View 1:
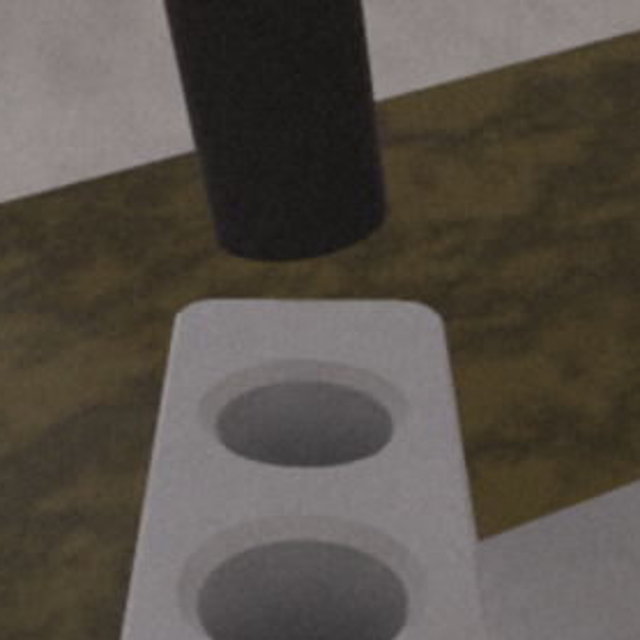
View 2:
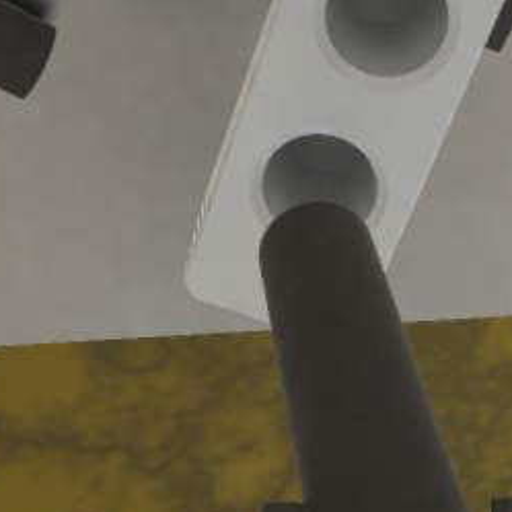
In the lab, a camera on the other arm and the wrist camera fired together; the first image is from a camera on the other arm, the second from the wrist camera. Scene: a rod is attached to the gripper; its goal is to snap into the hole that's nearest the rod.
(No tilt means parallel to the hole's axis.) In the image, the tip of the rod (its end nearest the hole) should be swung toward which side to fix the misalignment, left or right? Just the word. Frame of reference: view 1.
left
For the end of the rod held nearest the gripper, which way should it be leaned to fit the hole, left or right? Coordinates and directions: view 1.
right
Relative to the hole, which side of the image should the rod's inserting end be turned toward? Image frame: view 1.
Left
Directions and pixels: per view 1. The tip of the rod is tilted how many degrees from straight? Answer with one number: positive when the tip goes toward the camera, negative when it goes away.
-3°
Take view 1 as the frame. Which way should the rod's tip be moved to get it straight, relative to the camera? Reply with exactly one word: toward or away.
toward
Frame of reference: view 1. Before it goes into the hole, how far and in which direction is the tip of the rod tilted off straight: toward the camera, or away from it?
3° away from the camera
